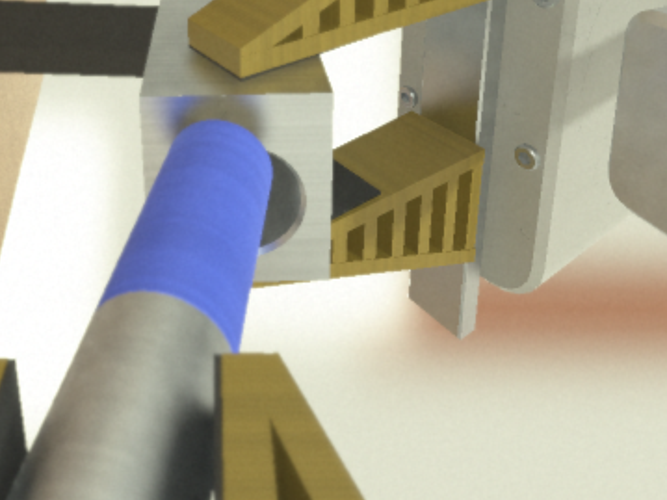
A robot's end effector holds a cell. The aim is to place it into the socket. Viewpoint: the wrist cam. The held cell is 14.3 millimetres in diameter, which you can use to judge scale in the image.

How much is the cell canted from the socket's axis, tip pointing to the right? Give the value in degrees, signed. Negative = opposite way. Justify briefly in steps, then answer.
Tip at (220, 165)
30 mm back along its center line: (158, 357)
If it were straight, that would be at (223, 362)
The difference has a component of 65.4 px to the left
At about 10.93 px/mm, that's 65.4 / 10.93 = 6.0 mm
Its back end leans asin(6.0 / 30) = 12° that way, so its tip points to the right
Answer: +12

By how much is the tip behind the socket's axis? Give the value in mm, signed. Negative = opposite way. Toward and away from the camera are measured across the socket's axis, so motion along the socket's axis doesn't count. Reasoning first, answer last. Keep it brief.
Tip at (220, 165), socket at (242, 203)
Gap along the axis ≈ 3.7 mm
Pushed straight in, it lands at (219, 150)
Its miss has a component of 54.0 px toward the viewer
Scale that way ≈ 6.11 px/mm
Offset = 54.0 / 6.11 = 8.8 mm
Answer: -8.8

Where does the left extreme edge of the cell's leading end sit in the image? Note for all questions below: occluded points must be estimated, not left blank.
(169, 161)

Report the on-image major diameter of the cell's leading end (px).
106 px

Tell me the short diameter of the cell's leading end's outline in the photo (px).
89 px

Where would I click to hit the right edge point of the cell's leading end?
(272, 169)

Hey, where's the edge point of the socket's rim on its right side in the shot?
(301, 201)

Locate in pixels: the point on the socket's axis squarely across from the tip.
(243, 220)
